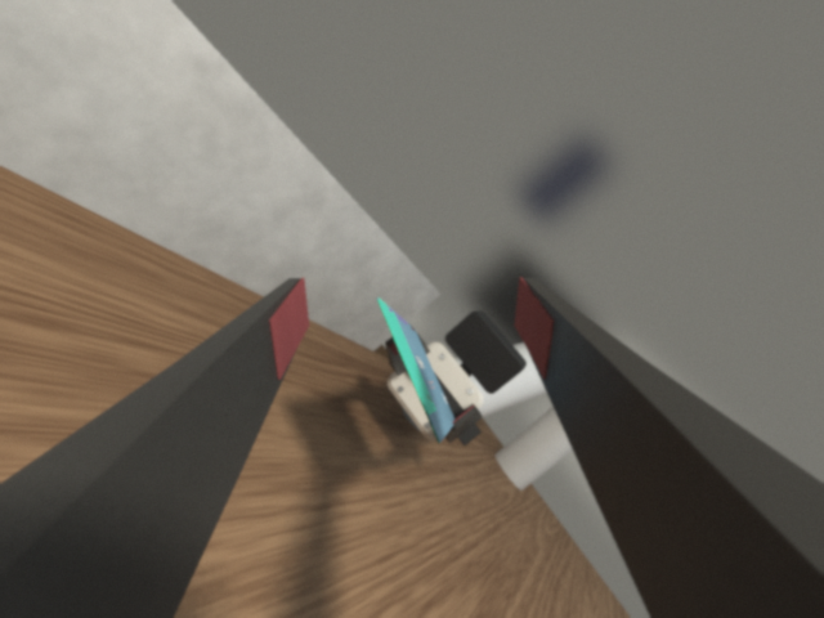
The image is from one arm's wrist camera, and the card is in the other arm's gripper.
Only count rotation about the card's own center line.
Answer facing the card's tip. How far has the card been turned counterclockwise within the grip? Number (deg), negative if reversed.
-14.5
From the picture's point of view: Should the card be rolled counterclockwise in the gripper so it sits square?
Yes
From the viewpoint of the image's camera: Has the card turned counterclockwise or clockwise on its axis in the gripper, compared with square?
Clockwise
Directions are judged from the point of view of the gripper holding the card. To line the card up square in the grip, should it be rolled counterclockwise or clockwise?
Clockwise
